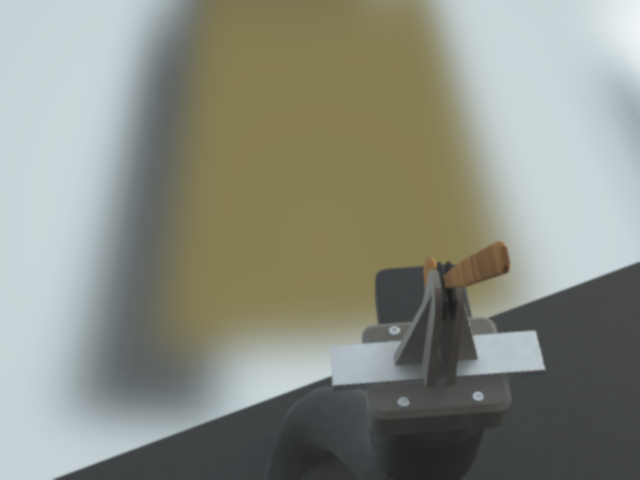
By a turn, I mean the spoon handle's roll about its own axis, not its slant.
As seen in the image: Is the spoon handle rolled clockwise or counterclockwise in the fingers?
Counterclockwise

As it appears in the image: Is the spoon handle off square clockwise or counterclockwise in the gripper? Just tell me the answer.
Counterclockwise

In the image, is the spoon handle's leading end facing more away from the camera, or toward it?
Toward
